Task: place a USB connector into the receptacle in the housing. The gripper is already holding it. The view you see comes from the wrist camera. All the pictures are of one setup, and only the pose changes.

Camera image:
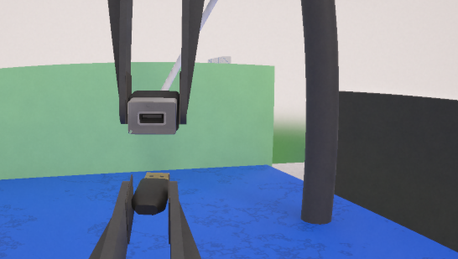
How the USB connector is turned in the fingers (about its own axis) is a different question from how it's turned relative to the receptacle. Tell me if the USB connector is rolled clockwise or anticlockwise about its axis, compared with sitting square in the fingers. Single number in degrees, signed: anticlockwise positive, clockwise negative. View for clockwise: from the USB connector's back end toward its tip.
0
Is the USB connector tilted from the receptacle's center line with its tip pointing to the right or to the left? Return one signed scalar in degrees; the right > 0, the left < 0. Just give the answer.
4
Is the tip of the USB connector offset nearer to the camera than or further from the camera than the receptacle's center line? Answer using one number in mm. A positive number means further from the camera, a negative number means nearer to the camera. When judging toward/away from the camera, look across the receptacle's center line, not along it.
29.0
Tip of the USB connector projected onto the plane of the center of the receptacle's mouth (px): [158, 175]

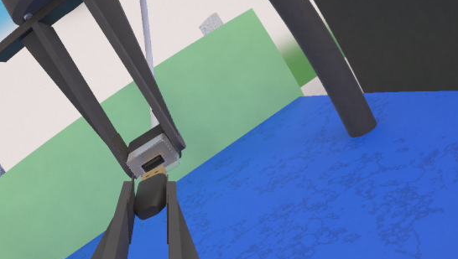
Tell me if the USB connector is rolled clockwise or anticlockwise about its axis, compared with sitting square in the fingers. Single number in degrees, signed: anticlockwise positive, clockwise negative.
27
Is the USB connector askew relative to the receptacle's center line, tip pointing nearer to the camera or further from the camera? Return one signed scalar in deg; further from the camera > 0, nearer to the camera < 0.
-2
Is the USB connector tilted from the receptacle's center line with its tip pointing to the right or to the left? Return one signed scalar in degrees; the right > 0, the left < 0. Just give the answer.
2
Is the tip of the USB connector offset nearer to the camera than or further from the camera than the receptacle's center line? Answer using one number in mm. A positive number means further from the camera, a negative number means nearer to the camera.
2.0
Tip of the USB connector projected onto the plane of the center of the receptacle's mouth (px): [155, 167]

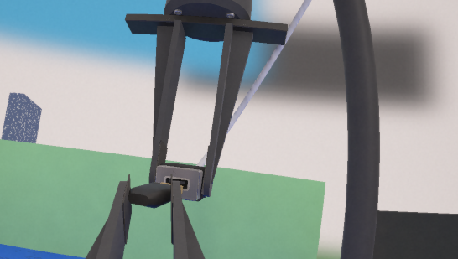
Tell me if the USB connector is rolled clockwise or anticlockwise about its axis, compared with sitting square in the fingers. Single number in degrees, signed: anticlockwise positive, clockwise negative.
-8
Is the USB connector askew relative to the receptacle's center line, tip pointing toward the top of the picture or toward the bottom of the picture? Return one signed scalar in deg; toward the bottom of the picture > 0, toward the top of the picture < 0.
-3
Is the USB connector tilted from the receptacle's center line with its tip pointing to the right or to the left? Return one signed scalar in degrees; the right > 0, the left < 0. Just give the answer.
9
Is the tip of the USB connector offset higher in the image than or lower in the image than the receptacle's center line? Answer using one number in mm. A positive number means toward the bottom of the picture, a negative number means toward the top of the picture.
1.7
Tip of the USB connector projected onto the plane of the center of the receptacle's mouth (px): [176, 186]

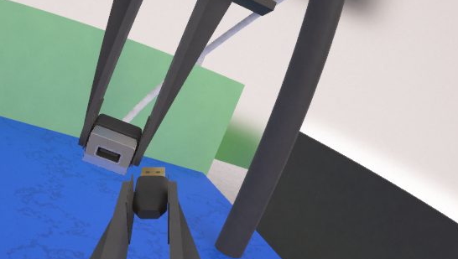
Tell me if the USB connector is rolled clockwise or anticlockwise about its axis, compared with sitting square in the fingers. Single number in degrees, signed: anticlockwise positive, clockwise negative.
0
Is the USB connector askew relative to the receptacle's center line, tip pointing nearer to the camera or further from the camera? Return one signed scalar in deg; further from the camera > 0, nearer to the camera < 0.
-3
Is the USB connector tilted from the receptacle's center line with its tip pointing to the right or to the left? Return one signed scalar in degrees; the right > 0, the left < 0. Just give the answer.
0
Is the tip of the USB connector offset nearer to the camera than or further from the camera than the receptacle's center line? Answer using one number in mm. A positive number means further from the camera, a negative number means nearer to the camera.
2.4
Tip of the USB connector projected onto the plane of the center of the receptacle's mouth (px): [153, 169]
